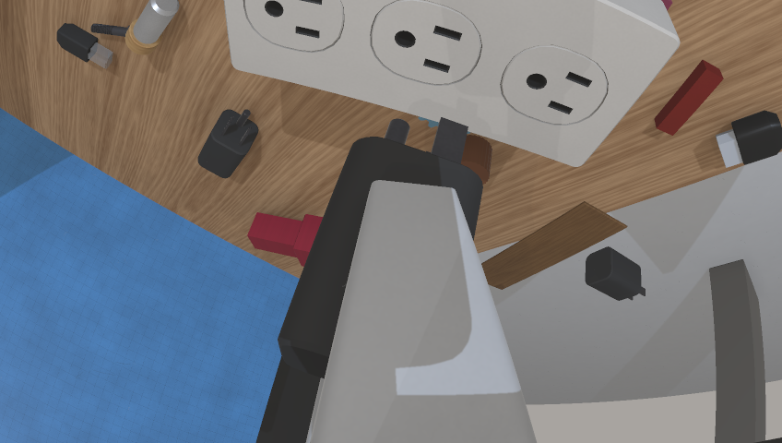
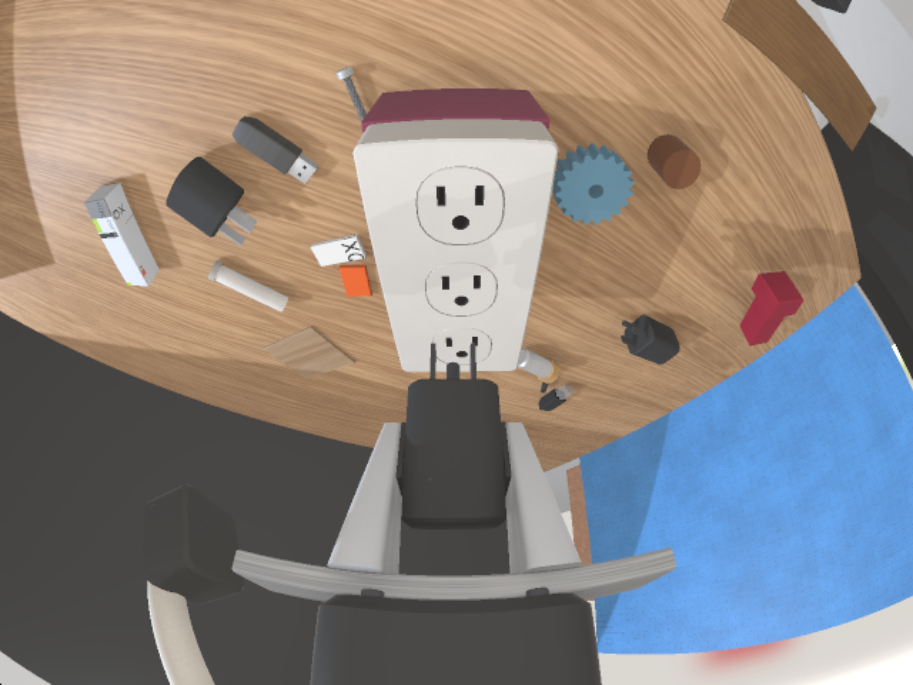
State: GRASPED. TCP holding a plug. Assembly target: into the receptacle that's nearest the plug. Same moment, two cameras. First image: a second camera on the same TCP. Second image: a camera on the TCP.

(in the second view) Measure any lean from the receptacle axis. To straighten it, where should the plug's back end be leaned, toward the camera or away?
It should be leaned toward the camera.
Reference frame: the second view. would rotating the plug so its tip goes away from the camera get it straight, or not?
yes
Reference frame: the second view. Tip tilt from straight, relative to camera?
2° toward the camera.
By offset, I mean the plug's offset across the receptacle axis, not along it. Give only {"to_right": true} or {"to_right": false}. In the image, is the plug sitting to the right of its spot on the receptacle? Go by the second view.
{"to_right": false}
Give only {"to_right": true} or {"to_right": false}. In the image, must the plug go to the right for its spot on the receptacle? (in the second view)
{"to_right": true}
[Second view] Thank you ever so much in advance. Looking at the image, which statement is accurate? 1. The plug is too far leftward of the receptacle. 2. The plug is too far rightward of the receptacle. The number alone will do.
1
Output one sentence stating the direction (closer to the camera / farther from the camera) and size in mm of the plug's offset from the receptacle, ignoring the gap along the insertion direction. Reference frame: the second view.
The plug is 5.5 mm closer to the camera.
